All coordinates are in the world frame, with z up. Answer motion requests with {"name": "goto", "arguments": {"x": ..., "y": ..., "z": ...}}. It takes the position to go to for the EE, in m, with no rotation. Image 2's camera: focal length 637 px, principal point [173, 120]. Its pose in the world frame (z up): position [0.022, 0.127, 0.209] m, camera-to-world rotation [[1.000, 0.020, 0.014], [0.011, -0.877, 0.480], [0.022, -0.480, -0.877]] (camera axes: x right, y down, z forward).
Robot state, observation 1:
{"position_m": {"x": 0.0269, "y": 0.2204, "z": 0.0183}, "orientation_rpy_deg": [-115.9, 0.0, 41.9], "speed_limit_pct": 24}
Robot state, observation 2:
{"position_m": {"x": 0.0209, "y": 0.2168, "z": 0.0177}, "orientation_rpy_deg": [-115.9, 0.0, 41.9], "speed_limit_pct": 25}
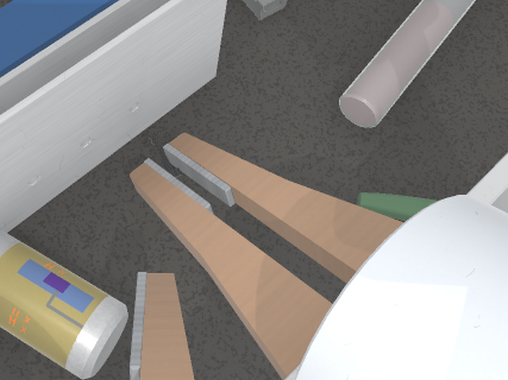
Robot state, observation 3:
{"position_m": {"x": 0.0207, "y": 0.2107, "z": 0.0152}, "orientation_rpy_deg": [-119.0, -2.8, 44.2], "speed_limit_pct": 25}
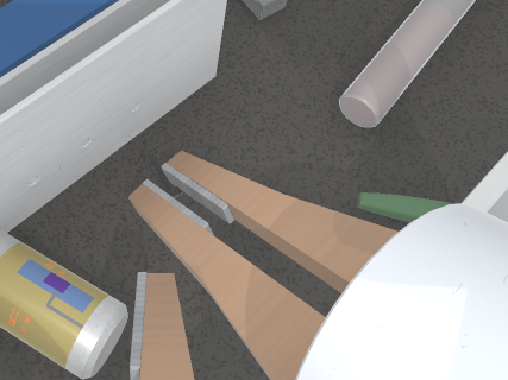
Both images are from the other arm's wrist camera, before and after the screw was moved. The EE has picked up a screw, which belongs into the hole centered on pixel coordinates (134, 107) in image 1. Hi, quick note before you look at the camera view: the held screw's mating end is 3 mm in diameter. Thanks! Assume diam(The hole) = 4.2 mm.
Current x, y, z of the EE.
{"x": 0.0207, "y": 0.2107, "z": 0.0152}

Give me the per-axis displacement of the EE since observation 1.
{"x": -0.0062, "y": -0.0097, "z": -0.0031}

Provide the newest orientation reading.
[-119.0, -2.8, 44.2]

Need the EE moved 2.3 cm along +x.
{"name": "goto", "arguments": {"x": 0.0437, "y": 0.2107, "z": 0.0152}}
